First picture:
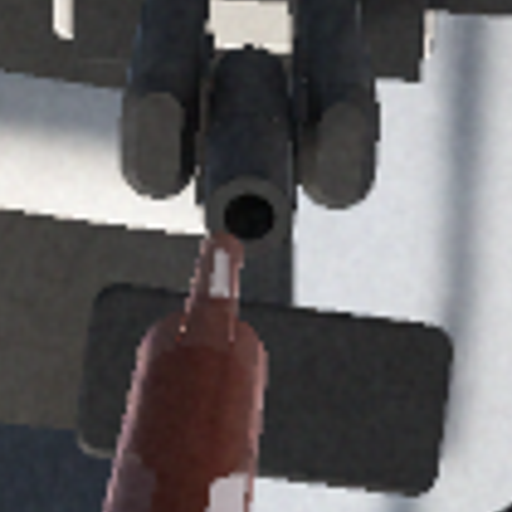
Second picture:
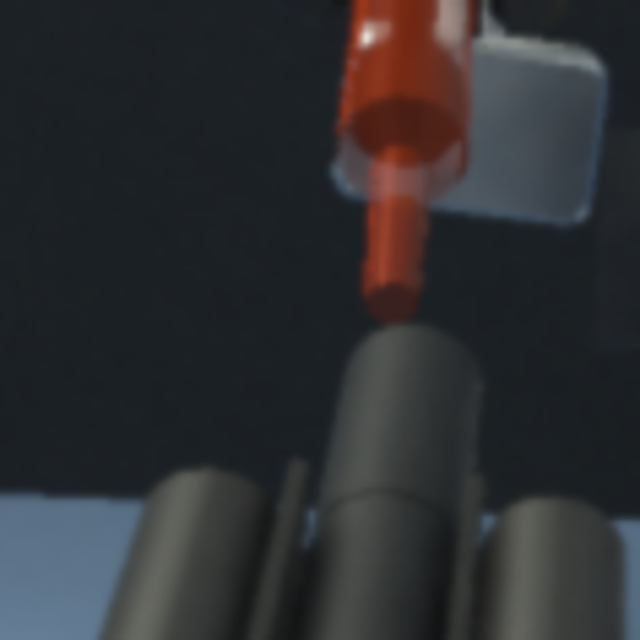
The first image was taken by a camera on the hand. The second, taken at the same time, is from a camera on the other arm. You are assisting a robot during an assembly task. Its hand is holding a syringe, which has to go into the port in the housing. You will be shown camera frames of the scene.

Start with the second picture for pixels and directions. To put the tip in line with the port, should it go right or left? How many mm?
2.7 mm right
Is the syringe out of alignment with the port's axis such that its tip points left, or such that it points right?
right
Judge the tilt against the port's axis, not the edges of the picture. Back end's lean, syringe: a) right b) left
b
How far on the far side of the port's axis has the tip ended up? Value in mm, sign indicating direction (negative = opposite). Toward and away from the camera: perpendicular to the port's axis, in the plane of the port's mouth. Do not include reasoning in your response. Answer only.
1.3
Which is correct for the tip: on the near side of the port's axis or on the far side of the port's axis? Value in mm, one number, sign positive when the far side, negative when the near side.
1.3
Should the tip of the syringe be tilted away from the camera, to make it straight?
No
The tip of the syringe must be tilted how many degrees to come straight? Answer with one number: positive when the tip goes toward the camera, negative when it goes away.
+4.6°
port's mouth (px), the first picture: (249, 217)
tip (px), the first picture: (221, 250)
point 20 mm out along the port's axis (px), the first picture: (248, 294)
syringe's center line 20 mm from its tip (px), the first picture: (204, 352)
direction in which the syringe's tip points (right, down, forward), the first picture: [0.03, -0.41, 0.91]
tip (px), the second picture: (391, 303)
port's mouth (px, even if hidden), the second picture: (413, 380)
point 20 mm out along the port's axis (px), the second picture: (436, 243)
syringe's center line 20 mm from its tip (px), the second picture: (402, 164)
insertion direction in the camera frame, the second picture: [-0.05, 0.40, -0.92]
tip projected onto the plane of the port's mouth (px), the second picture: (374, 388)
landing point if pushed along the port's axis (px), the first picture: (223, 207)
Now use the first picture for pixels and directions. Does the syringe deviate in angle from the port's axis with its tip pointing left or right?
right
